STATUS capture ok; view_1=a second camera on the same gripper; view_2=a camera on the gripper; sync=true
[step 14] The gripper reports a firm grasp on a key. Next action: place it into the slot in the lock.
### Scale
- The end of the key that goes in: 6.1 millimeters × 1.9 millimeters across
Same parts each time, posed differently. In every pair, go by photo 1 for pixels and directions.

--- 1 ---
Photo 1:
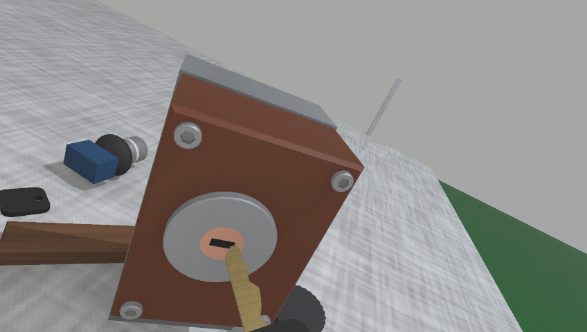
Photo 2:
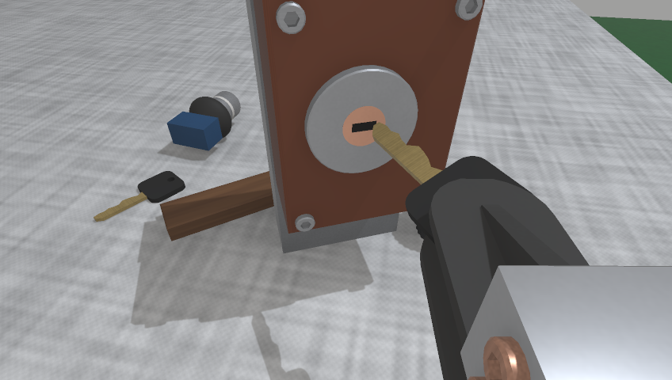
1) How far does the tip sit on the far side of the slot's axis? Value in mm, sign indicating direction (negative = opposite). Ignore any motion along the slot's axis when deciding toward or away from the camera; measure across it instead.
1
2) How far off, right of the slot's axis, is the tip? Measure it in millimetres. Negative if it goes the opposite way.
3
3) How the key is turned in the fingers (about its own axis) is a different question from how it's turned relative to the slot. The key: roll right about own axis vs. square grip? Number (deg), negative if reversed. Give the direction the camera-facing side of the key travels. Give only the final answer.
-22
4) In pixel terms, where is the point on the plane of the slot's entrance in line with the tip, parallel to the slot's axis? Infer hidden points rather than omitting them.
(233, 245)
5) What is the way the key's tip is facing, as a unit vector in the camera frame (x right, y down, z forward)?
[-0.36, -0.53, 0.77]
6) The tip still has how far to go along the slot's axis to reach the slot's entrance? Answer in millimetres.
1 mm

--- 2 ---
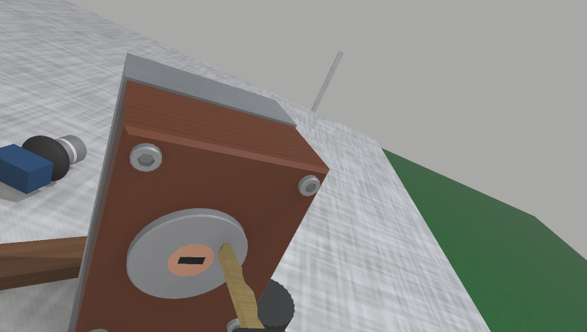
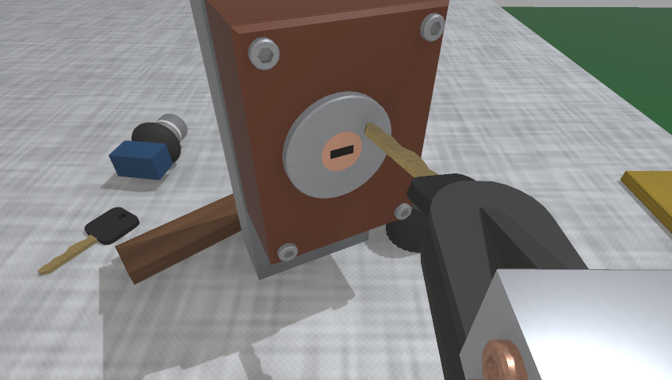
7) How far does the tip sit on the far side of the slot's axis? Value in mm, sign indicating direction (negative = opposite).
-2
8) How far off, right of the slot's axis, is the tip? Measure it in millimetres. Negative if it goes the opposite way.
9
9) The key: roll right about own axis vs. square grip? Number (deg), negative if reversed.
17
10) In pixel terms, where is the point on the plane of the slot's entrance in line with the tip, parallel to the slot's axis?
(225, 245)
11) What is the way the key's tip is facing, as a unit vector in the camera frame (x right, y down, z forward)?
[-0.42, -0.57, 0.71]
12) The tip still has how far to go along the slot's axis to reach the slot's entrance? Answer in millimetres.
0 mm
